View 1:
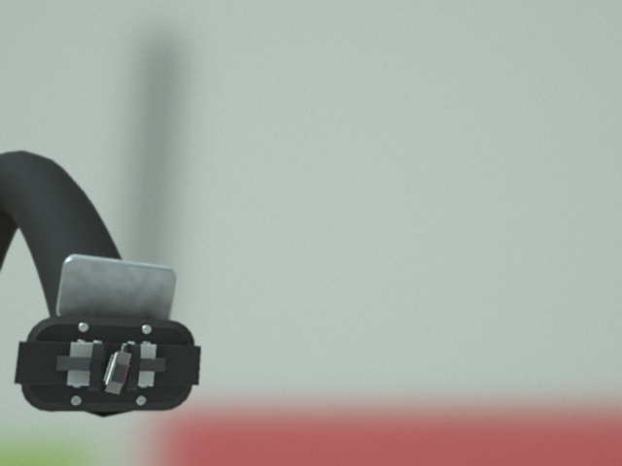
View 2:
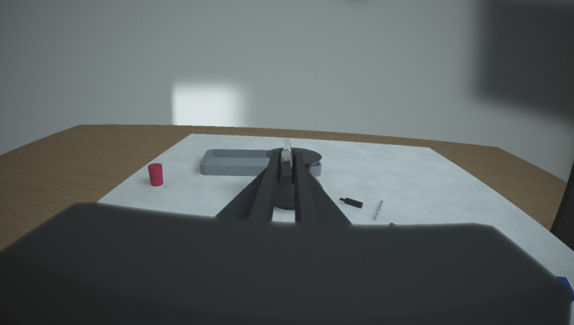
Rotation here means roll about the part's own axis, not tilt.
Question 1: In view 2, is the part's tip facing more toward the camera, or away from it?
Away

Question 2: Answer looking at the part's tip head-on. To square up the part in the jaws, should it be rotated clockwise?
No

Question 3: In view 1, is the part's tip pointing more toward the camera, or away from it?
Toward

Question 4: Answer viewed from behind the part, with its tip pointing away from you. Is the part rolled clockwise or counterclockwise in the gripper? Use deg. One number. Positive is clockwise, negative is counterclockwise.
-13

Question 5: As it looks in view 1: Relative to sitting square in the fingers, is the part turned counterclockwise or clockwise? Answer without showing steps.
Clockwise

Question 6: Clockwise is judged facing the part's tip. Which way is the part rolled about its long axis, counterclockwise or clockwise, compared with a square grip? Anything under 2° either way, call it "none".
Clockwise
